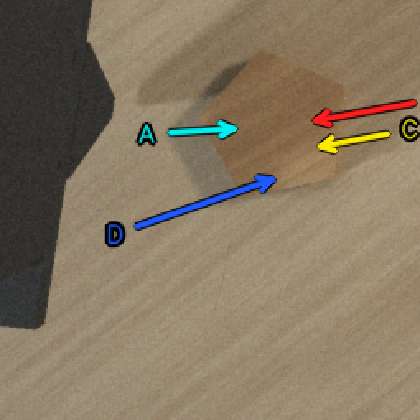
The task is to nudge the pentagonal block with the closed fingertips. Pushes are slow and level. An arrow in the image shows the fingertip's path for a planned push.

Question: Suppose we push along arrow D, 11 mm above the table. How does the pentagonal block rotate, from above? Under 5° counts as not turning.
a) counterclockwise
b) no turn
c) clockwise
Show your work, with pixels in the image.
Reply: The push goes from (136, 226) to (272, 179).
In the image, it goes mostly right.
The center of mass is at (280, 124).
The push's line passes below the center of mass.
Pushing right, below the center of mass, turns it counterclockwise.
Answer: a
